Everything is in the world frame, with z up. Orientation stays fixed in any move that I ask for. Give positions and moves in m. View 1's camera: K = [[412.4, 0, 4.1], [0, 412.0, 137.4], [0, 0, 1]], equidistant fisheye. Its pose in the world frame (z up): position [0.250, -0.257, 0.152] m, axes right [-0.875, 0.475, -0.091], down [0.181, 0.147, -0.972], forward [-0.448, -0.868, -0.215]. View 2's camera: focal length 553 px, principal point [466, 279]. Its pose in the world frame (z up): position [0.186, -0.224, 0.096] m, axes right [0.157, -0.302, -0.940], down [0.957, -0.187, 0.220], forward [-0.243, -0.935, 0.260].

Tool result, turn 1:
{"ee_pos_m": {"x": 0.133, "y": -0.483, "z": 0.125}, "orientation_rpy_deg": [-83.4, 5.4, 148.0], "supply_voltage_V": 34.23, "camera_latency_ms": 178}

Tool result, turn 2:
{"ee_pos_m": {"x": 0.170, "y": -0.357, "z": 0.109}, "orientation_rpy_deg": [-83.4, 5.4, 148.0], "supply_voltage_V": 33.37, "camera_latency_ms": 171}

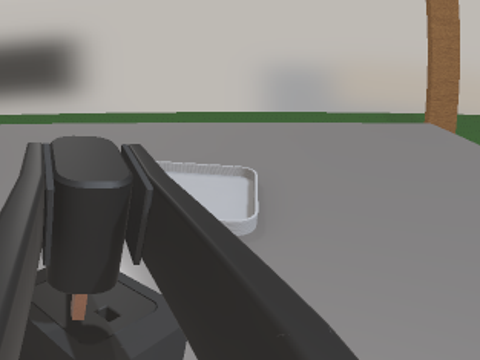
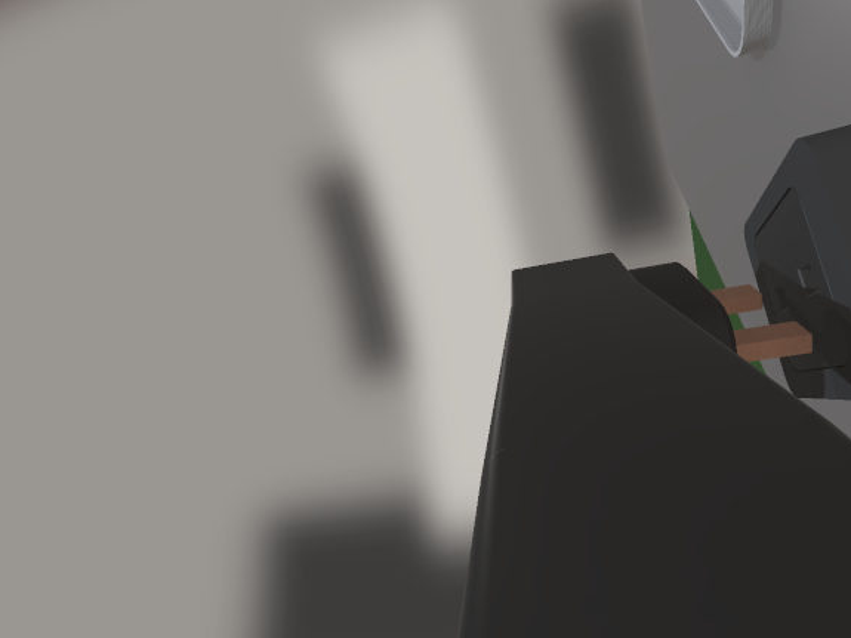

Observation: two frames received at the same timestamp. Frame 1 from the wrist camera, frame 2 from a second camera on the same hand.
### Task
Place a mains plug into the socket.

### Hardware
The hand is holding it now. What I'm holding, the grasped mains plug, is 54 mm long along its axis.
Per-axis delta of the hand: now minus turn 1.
{"x": 0.037, "y": 0.126, "z": -0.016}
